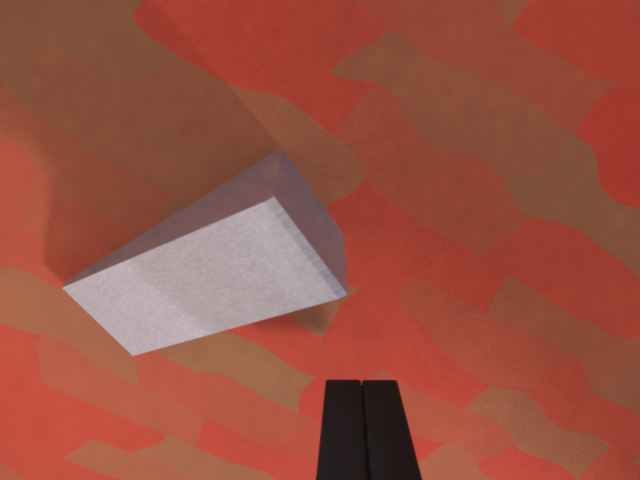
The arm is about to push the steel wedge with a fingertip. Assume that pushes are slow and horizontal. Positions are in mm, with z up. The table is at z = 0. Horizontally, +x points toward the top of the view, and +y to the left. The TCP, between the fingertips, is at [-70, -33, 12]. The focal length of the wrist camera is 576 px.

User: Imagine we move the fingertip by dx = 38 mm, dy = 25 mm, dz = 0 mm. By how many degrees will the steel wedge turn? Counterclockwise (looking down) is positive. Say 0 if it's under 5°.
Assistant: 15

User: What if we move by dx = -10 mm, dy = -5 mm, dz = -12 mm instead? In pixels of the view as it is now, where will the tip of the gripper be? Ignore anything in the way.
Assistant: [376, 396]

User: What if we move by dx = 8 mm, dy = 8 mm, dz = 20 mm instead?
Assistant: [331, 445]
